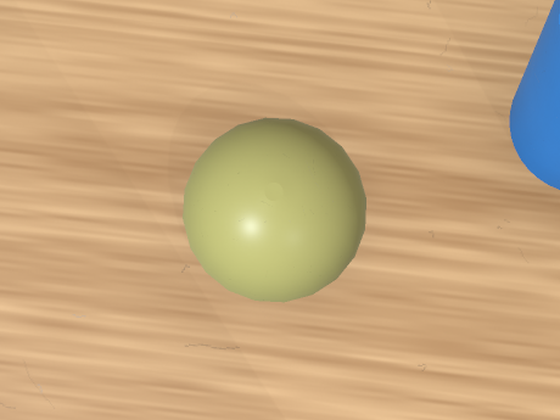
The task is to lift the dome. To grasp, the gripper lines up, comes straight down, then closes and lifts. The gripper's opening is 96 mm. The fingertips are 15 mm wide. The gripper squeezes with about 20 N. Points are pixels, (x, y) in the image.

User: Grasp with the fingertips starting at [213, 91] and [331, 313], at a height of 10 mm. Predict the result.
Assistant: It's held firmly, and lifts cleanly.
